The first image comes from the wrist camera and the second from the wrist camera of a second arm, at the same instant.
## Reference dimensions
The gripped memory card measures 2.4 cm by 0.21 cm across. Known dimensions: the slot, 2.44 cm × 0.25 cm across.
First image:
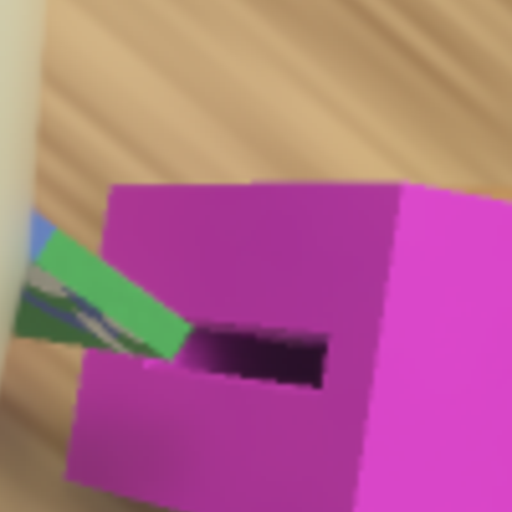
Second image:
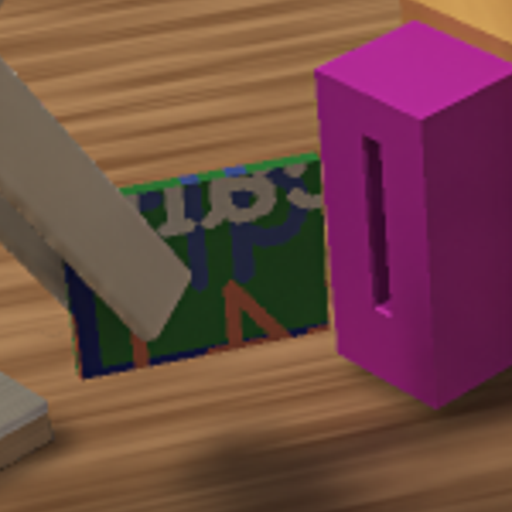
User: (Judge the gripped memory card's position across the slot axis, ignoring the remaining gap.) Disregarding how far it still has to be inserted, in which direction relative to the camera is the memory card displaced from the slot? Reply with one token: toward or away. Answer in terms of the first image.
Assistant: toward

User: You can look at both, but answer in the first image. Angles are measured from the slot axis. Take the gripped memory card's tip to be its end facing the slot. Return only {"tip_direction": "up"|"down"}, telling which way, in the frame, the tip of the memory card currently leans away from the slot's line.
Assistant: {"tip_direction": "down"}

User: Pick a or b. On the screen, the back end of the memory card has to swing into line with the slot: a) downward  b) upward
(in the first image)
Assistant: a

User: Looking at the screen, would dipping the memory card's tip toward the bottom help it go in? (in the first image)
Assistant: No
